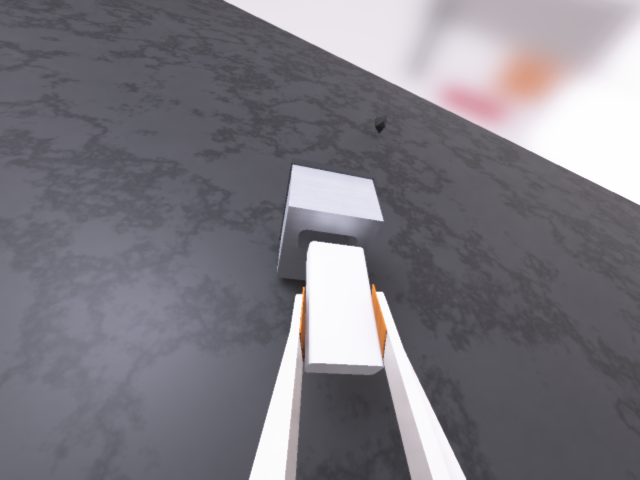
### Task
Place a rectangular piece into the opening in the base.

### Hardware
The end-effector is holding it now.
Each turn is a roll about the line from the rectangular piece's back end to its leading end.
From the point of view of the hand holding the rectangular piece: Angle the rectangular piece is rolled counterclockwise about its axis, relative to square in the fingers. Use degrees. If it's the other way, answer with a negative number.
-15
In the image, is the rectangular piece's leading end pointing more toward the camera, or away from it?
Away
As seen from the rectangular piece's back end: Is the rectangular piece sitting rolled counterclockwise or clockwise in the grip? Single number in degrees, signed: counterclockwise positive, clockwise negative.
-15
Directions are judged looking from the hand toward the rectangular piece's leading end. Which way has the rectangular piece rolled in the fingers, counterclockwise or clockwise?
Clockwise
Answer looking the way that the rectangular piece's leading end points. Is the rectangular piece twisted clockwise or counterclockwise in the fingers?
Clockwise
